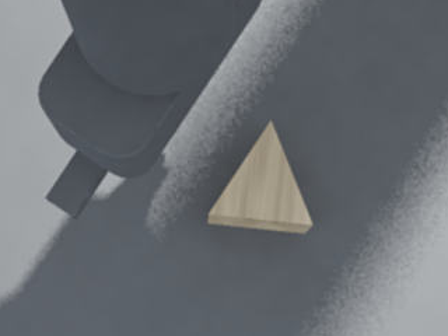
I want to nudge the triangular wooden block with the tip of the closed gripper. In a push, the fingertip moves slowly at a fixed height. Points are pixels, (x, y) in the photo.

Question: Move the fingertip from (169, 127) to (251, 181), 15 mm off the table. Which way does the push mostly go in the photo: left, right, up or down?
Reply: right

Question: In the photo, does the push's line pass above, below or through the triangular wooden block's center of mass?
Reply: Through it

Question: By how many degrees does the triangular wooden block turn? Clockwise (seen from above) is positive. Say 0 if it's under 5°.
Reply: 0
